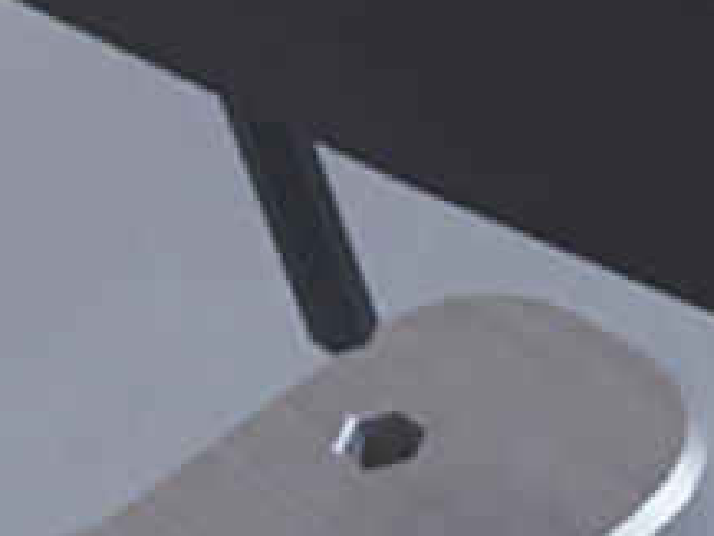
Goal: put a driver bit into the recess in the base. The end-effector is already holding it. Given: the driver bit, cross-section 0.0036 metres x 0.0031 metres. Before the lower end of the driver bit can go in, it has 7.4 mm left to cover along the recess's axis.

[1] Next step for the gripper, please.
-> It's lined up and straight, so push it straight in.
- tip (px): (346, 334)
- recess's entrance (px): (382, 437)
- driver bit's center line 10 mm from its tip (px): (291, 185)
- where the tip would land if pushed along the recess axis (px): (384, 439)
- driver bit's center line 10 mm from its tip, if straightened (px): (291, 185)
